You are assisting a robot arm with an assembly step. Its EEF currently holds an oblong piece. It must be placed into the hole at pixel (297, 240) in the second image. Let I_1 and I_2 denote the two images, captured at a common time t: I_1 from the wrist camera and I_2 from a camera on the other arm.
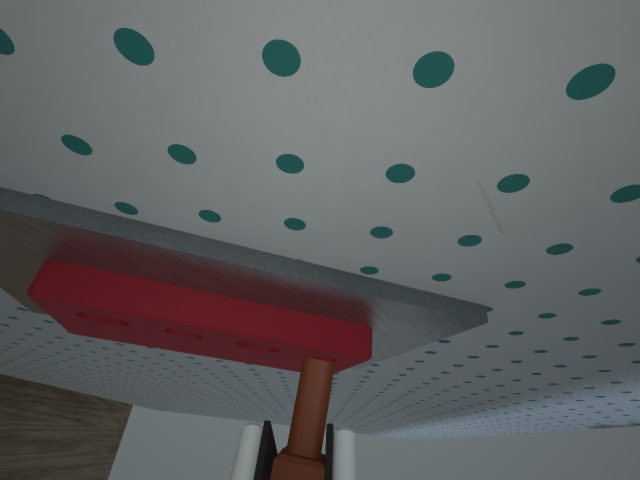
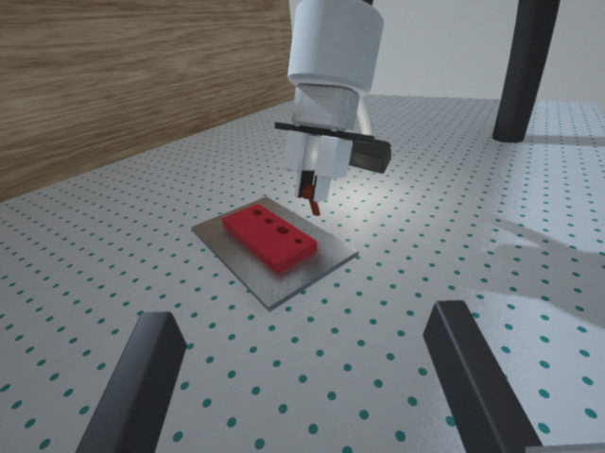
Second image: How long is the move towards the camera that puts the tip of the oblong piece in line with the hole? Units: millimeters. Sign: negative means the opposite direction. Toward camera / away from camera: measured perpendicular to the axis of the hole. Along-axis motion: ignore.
29.5
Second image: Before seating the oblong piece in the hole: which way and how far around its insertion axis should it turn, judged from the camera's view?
clockwise 21°
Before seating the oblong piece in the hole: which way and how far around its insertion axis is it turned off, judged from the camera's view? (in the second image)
counterclockwise 21°
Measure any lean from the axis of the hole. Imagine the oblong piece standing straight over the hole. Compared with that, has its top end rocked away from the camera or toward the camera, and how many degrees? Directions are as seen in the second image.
Toward the camera, 6 degrees.
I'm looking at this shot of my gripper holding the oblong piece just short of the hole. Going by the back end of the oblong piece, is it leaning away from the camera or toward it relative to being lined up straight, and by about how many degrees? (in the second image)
Toward the camera, 6°
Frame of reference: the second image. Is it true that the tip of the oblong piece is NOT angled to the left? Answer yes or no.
yes
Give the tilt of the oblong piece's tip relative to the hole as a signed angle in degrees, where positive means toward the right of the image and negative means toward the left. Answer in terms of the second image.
+9°
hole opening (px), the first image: (324, 359)
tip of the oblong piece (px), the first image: (319, 360)
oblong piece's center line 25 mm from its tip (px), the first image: (299, 476)
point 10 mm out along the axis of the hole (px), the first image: (322, 390)
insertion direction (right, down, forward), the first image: [0.10, -0.85, 0.51]
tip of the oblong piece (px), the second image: (316, 214)
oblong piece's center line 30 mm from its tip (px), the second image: (309, 188)
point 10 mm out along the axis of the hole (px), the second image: (296, 231)
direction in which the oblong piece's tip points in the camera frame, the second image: [0.22, 0.76, 0.61]
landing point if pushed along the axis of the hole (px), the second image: (317, 221)
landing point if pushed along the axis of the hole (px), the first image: (322, 329)
